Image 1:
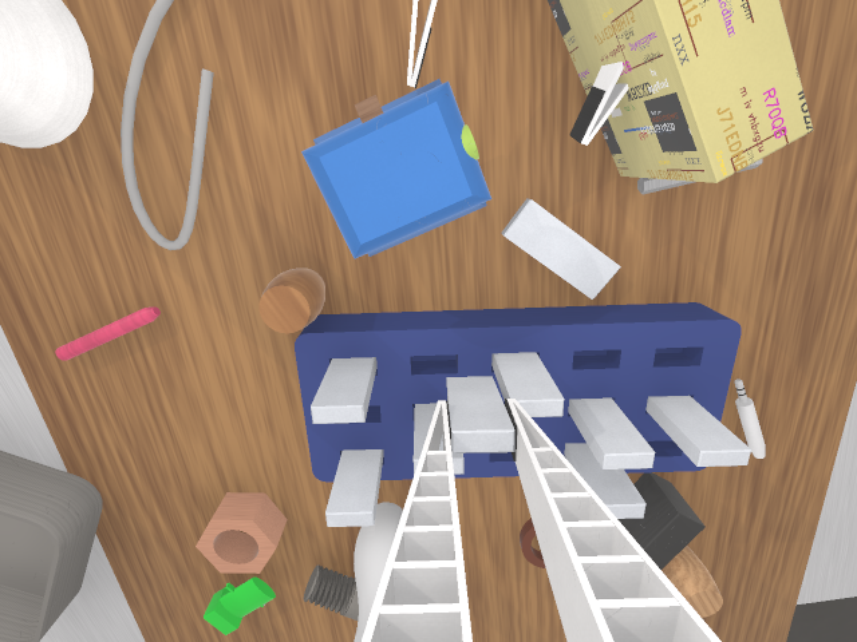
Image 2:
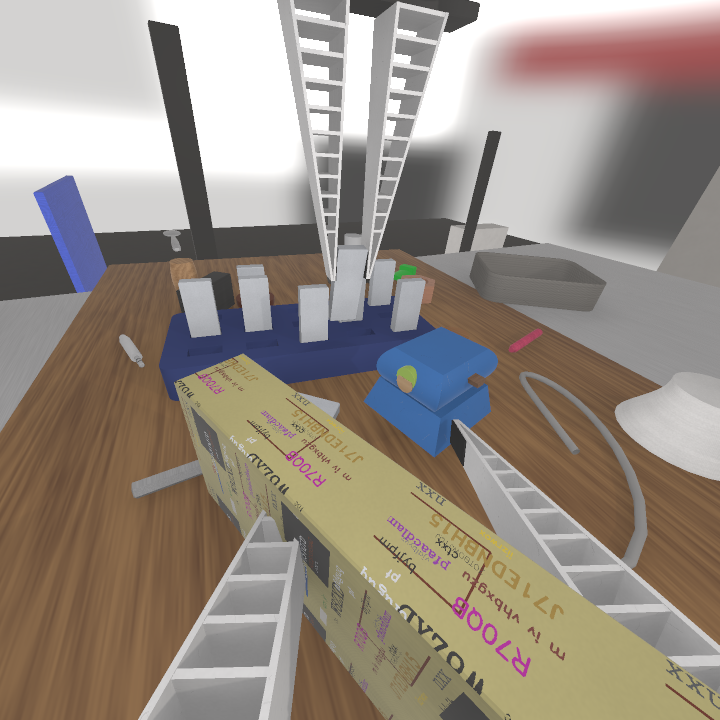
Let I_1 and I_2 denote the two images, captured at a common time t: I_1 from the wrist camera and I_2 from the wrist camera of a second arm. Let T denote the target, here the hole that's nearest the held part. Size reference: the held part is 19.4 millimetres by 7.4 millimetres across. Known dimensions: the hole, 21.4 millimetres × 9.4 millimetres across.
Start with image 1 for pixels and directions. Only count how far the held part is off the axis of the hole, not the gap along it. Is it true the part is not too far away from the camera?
No

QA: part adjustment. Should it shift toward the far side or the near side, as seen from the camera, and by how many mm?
Near side, 5.5 mm

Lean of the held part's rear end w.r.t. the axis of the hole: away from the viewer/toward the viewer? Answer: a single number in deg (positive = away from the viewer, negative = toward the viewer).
-10

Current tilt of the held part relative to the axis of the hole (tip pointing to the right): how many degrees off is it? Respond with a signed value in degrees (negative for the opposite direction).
0

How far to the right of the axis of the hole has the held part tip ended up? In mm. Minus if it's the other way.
+14.1
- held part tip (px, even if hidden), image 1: [469, 384]
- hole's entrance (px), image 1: [434, 364]
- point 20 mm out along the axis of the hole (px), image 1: [435, 386]
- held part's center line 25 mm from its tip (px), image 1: [474, 406]
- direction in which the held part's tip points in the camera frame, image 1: [0.03, -0.17, 0.98]
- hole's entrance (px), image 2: [360, 332]
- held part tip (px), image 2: [341, 317]
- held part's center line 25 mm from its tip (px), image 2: [345, 287]
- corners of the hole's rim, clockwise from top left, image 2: [345, 331], [371, 328], [375, 334], [349, 337]
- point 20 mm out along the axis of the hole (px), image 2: [362, 308]
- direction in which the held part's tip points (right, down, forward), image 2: [-0.13, 0.73, 0.67]
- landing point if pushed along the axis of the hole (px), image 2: [340, 332]
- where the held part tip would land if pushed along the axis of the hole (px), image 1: [466, 371]

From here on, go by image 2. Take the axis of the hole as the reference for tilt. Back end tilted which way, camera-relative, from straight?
Toward the camera.

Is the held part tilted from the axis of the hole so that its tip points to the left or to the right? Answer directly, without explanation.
left

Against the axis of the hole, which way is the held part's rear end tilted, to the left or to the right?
right
